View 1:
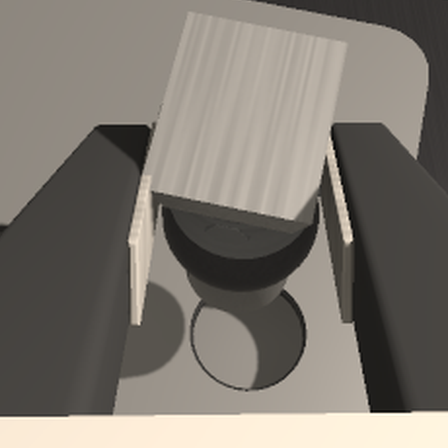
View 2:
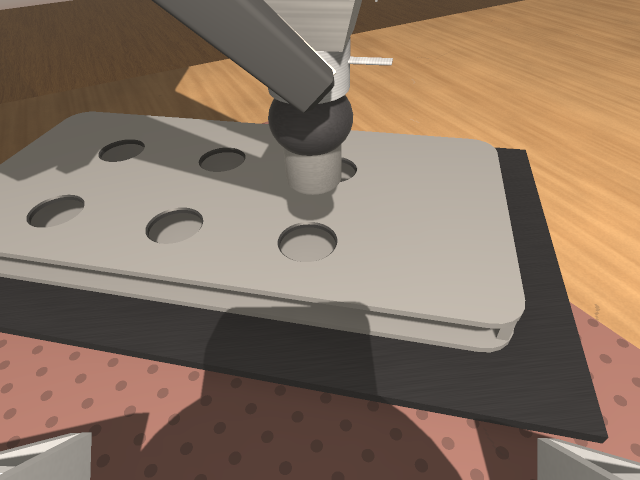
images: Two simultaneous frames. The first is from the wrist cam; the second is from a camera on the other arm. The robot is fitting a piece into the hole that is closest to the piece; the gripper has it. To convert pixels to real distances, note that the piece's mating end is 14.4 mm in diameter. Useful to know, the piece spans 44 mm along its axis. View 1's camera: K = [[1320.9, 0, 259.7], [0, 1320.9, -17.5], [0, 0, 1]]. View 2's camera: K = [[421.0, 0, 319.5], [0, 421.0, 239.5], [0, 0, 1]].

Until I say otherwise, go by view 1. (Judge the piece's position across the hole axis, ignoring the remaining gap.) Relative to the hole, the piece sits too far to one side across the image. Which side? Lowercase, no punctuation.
left

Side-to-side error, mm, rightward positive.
-2 mm

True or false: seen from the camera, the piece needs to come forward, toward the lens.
True
